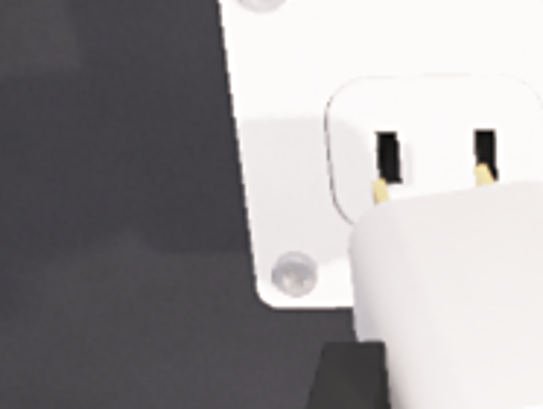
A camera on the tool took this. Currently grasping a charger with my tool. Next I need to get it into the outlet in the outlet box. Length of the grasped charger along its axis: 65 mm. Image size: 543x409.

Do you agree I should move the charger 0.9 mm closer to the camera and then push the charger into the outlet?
No. That move goes the wrong way. Tilt the charger's back end 15.5 degrees left and 2.8 degrees farther from the camera, pivoting on its tip. Move the charger 0.9 mm farther from the camera. Then guide it straight in.

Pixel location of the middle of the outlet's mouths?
(437, 156)

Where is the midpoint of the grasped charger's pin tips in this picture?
(429, 194)

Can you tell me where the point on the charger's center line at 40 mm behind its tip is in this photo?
(506, 366)

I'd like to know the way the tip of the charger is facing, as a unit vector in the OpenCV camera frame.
[-0.25, -0.48, 0.84]

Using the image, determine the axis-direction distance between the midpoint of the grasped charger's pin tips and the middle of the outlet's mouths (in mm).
12.3 mm

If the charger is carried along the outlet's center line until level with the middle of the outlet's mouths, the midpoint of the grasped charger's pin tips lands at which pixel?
(436, 150)

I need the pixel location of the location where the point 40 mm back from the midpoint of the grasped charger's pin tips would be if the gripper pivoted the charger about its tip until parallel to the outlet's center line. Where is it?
(400, 373)

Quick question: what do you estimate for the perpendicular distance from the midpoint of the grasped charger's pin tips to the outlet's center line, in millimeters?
0.9 mm
